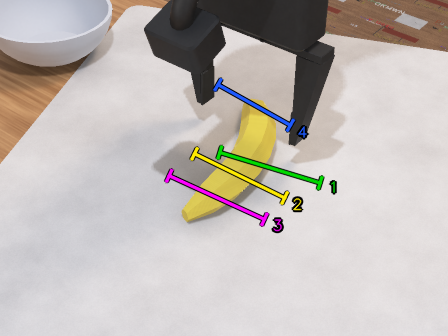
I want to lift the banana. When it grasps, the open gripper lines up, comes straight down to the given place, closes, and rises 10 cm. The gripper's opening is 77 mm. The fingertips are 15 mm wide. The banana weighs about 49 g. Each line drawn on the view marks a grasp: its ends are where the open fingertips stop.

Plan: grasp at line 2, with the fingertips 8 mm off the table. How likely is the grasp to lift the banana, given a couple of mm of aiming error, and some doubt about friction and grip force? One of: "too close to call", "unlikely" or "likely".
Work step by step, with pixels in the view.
Open fingertips: (194, 153) and (284, 197)
Way in: clear.
The fingers overlap it by 16 mm from their tips.
Width at the pads: 27 mm
Once gripped, the pads press on it about 5° from head-on.
Weight: about 49 g
Center of mass: (244, 152), 20 mm horizontally from the middle of where it's gripped
The pads can hold that.
Answer: likely
